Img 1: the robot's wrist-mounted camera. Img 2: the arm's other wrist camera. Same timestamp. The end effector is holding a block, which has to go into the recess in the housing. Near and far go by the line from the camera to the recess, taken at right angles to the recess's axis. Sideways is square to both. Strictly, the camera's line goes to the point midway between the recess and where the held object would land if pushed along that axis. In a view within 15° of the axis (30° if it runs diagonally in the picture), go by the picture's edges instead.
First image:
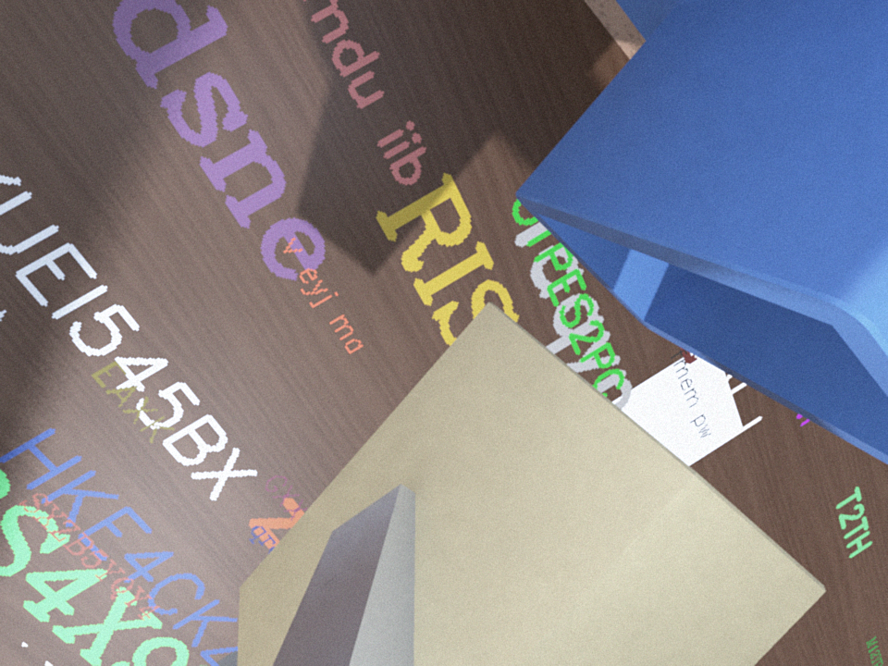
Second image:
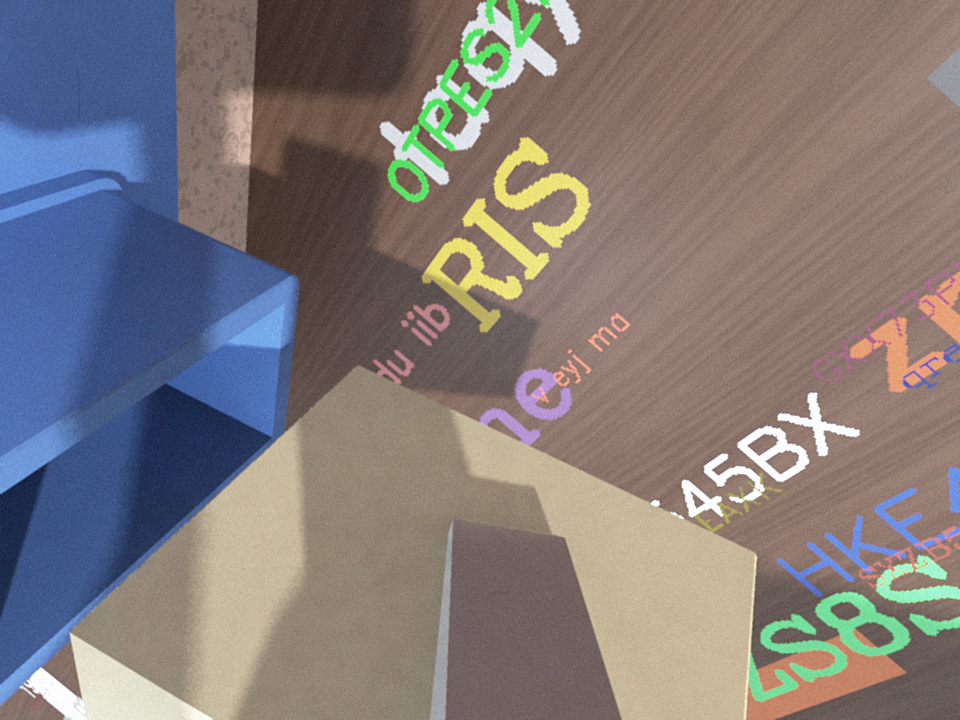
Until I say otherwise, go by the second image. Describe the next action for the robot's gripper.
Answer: It's lined up and straight, so slide it straight in.
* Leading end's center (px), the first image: (621, 412)
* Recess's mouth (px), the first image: (700, 322)
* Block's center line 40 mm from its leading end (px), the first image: (426, 626)
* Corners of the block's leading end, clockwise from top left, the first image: (489, 300), (696, 472), (828, 589), (584, 383)
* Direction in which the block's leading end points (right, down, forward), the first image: [0.65, -0.75, -0.08]
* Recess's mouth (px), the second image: (152, 476)
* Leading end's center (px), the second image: (243, 528)
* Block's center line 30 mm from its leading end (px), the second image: (436, 633)
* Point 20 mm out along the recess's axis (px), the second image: (270, 539)
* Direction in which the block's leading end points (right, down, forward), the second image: [-0.90, -0.41, 0.18]
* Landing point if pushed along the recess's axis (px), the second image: (149, 478)
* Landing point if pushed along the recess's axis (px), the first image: (702, 322)

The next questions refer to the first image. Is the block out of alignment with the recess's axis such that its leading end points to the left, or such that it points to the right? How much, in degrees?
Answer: 0°
